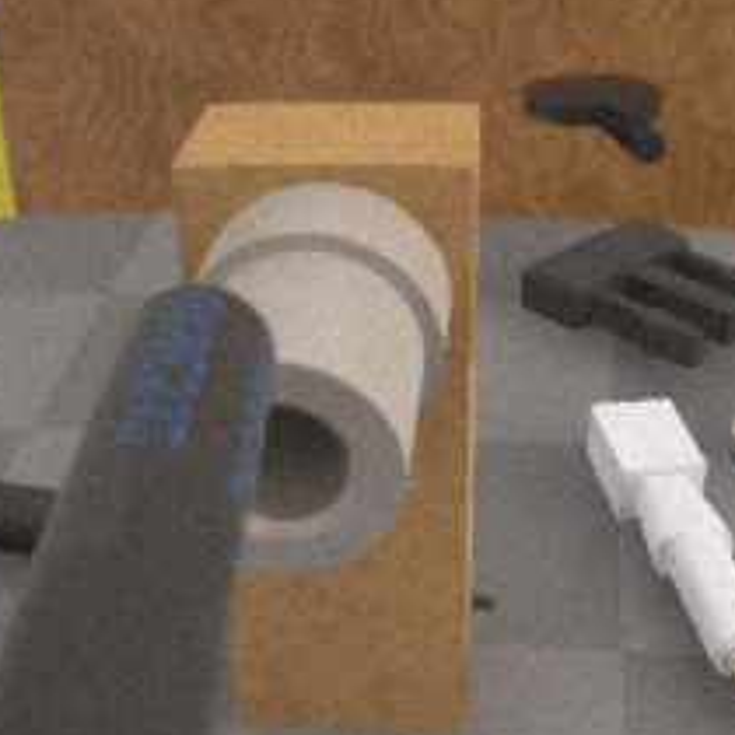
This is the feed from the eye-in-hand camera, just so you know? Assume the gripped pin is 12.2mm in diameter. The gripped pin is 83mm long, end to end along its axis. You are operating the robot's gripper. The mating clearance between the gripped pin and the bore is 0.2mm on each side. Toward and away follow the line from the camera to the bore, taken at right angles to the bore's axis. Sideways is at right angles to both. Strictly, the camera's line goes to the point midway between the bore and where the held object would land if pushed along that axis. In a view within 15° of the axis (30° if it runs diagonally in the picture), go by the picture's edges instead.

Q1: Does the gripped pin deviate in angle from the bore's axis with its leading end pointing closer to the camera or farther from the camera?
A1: Farther
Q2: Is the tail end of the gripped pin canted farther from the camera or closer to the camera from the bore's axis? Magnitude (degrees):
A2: Closer, 7.0°
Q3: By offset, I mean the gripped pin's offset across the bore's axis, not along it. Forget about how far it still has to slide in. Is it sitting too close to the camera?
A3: Yes
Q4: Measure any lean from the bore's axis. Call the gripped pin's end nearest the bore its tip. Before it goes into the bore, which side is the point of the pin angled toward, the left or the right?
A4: It's angled toward the left.
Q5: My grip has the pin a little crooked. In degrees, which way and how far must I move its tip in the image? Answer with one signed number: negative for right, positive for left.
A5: -2.7°
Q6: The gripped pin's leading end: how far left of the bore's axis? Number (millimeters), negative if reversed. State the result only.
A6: +9.2
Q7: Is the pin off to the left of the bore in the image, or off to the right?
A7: It's off to the left.
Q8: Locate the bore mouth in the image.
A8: (277, 472)
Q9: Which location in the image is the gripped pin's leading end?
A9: (198, 356)
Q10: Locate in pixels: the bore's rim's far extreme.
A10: (259, 525)
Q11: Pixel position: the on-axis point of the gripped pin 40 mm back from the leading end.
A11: (110, 669)
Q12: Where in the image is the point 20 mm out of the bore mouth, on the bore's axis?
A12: (239, 621)
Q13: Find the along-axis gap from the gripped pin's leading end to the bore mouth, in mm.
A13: 6.8 mm
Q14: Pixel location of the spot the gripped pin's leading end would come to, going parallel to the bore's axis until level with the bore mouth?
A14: (215, 314)
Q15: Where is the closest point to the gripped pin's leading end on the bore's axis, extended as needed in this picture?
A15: (265, 519)
